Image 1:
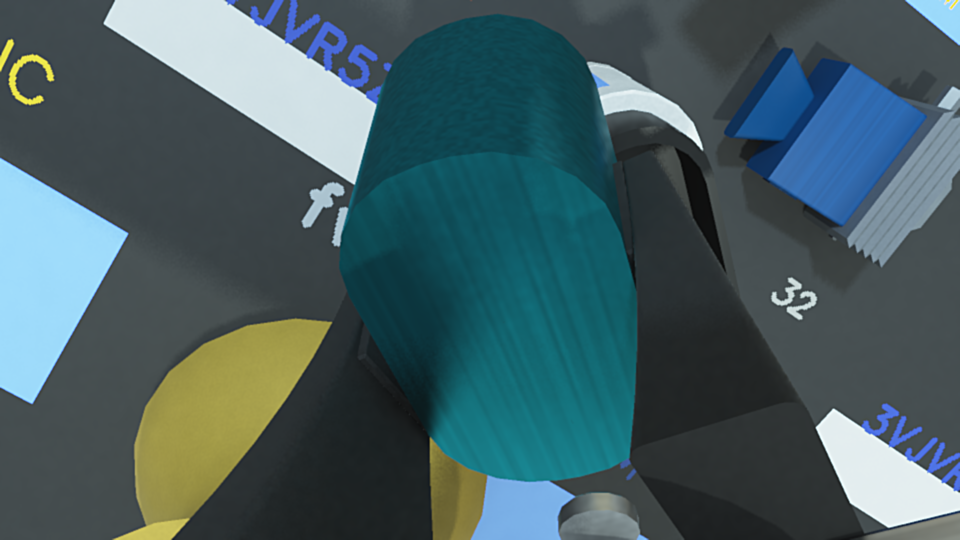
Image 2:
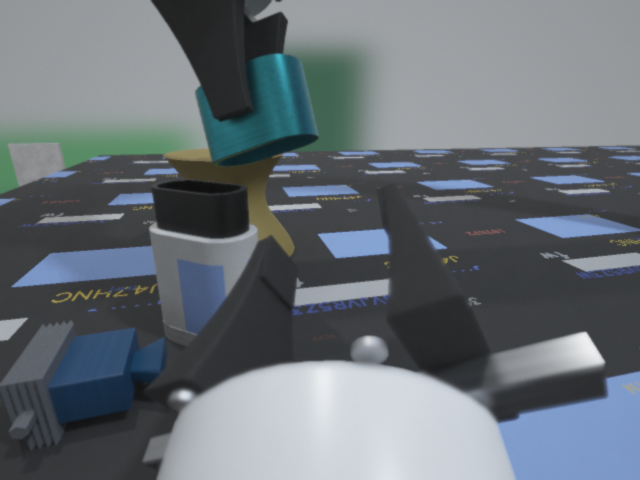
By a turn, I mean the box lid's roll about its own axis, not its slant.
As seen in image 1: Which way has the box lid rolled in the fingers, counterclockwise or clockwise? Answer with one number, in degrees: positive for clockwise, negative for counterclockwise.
11
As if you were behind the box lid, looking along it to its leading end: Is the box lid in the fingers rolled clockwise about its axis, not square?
Yes
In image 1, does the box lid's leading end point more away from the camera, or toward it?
Away
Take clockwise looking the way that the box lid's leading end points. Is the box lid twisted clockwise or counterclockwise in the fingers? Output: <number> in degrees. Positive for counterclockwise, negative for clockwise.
-11
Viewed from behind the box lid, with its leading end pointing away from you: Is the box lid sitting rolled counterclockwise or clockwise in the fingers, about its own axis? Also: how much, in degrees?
Clockwise, 11°
